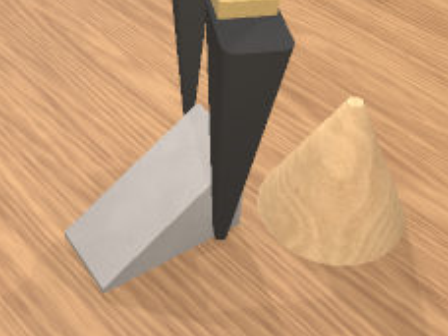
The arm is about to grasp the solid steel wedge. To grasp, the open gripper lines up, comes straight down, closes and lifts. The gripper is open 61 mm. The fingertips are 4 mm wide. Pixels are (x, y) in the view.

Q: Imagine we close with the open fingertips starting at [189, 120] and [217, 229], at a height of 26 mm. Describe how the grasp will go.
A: It's held firmly, and lifts cleanly.
